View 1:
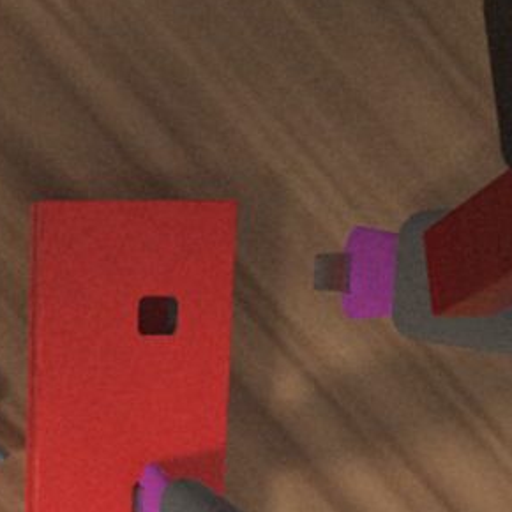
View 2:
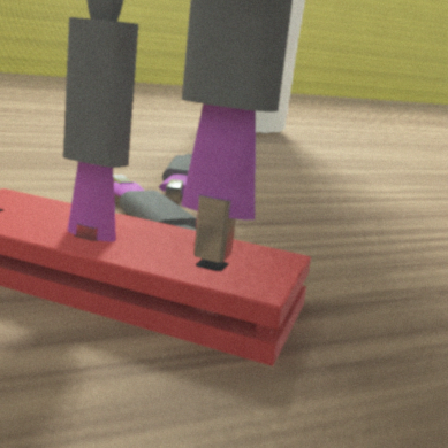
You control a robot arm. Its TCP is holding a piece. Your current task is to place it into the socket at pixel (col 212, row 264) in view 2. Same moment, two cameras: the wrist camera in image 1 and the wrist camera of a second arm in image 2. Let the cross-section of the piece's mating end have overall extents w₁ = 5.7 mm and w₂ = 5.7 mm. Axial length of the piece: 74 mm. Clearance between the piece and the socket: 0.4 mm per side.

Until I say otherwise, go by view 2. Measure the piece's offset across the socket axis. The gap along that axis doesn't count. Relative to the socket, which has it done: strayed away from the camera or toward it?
toward
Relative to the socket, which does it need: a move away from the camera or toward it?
away
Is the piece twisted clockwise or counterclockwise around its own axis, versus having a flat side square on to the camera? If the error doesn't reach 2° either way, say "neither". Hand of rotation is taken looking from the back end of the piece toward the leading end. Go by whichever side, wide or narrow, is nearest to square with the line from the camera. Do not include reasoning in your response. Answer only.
Clockwise
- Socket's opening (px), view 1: (157, 315)
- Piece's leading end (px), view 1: (331, 271)
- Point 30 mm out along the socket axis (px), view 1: (219, 329)
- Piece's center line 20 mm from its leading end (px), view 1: (399, 274)
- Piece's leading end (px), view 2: (212, 254)
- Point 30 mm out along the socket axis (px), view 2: (226, 130)
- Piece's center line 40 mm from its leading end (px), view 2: (238, 17)
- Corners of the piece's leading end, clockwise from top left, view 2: (191, 256), (203, 246), (233, 253), (222, 263)
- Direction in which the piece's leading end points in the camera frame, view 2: [-0.10, 0.97, 0.22]
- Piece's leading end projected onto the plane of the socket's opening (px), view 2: (206, 314)
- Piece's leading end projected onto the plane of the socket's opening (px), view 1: (300, 270)
